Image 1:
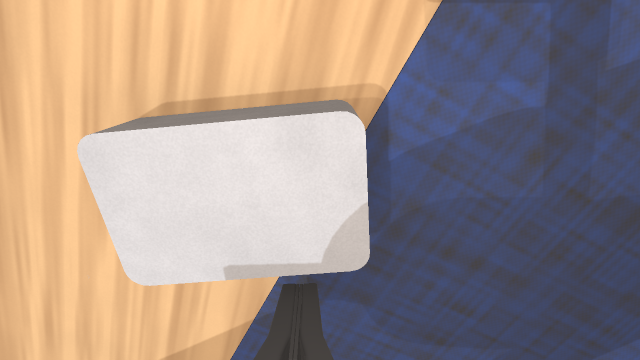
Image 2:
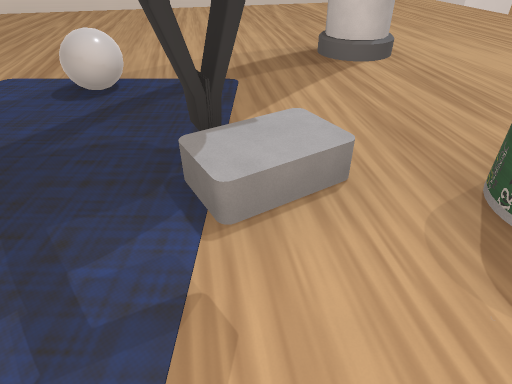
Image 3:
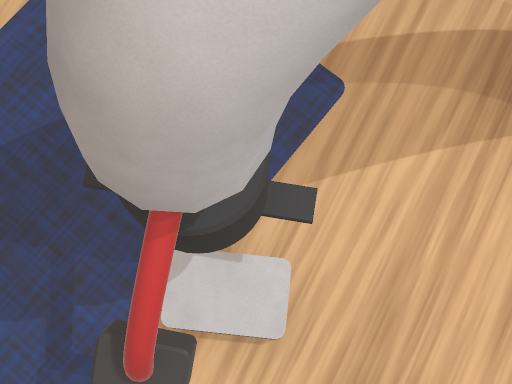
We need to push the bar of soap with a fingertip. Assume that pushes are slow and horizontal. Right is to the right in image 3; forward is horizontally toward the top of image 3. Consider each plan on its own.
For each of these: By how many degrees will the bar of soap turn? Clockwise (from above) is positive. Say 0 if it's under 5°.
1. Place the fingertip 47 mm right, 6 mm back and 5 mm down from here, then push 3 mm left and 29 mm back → 19
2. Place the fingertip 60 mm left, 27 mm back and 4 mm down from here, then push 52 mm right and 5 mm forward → 16
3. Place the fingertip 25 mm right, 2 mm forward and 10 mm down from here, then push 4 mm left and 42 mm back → 9
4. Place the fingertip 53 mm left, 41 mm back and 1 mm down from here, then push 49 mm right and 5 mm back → 0
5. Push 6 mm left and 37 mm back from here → -22
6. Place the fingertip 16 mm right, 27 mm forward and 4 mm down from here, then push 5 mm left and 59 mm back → 0
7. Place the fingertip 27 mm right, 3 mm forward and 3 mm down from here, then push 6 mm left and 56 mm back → 22
